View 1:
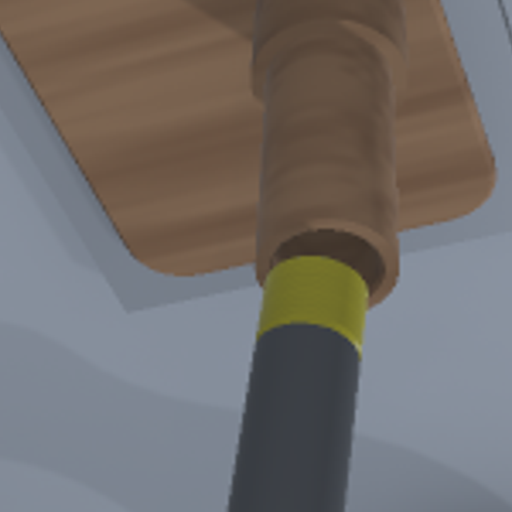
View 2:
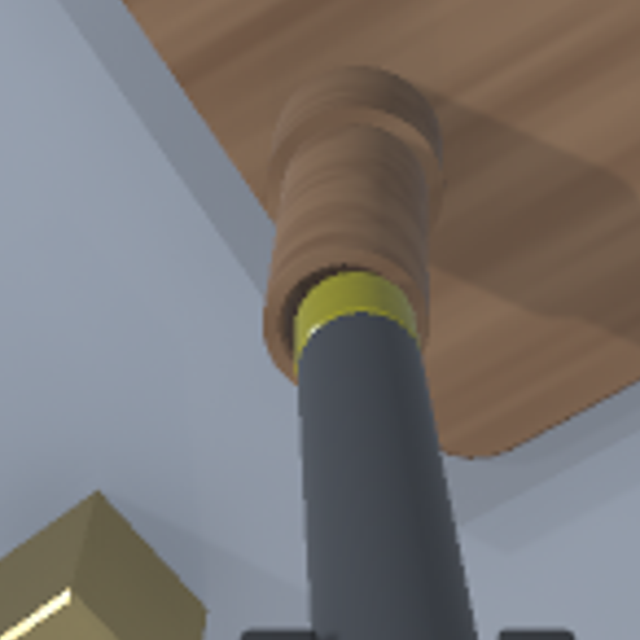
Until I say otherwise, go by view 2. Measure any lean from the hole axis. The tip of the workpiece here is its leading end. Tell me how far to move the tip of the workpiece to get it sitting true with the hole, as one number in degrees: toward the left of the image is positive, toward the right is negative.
-4.3°
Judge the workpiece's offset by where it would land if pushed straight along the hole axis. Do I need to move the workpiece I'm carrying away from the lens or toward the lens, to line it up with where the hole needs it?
I need to move it away from the lens.
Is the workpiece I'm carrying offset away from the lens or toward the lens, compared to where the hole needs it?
It's offset toward the lens.
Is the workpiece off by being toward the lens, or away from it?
Toward the lens, 1.0 mm.
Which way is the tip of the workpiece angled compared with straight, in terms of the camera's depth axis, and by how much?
Away from the camera, 3.6°
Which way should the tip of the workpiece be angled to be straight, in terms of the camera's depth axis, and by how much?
Toward the camera, 3.6°
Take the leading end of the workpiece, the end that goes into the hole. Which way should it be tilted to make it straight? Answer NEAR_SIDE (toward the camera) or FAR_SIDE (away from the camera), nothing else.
NEAR_SIDE
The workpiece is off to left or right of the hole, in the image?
Right
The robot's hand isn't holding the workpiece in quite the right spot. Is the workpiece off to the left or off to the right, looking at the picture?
It's off to the right.
